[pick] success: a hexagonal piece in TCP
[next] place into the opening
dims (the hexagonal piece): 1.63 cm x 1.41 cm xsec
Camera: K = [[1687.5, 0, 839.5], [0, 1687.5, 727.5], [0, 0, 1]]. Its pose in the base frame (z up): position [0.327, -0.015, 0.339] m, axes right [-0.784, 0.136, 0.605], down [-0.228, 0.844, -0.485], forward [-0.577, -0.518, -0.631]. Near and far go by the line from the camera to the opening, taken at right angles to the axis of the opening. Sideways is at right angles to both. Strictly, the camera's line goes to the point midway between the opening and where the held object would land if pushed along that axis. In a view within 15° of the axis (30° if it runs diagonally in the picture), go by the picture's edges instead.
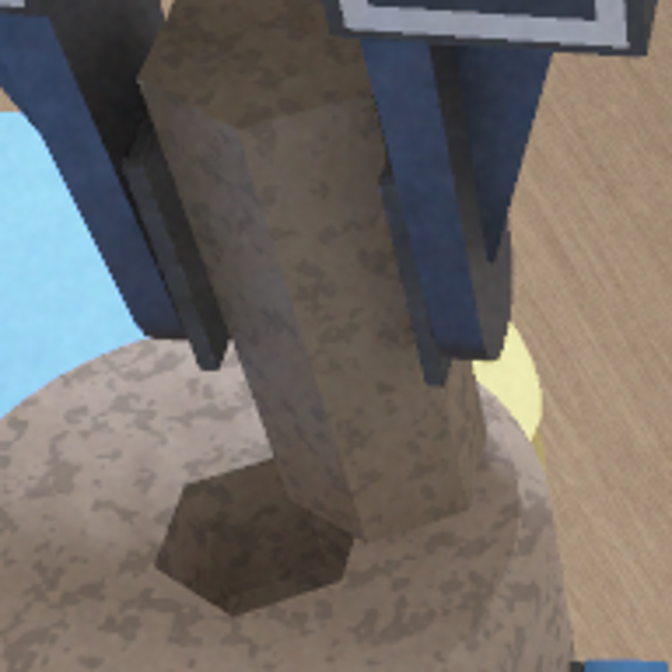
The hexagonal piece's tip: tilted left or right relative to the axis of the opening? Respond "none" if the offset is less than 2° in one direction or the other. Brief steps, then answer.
Tip at (389, 465)
30 mm back along its center line: (300, 146)
If it were straight, that would be at (303, 146)
The difference has a component of 2.7 px left
At about 15.86 px/mm, that's 2.7 / 15.86 = 0.2 mm
Its tail end leans asin(0.2 / 30) = 0° that way
Final answer: none
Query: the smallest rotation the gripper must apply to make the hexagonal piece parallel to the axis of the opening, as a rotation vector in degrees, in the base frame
[0, 0, 0]
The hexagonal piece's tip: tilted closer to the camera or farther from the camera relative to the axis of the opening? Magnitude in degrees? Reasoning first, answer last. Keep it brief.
If it were straight, the hexagonal piece would be seen about 44° from end-on
It's seen about 44° from end-on
Its tail end leans 44 - 44 = 0°
Final answer: 0°
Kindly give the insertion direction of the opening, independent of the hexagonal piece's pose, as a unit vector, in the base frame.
[-0.58, 0.03, -0.81]
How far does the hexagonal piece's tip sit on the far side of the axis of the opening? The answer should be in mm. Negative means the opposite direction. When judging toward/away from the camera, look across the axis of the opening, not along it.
3.1
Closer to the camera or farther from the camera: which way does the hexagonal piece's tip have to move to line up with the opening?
closer
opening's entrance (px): (261, 532)
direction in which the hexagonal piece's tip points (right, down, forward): [-0.03, 0.56, 0.83]
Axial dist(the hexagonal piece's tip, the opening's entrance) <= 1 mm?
yes
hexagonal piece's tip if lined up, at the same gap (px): (261, 530)
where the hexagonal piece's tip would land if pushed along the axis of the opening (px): (390, 466)
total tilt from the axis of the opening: 0°
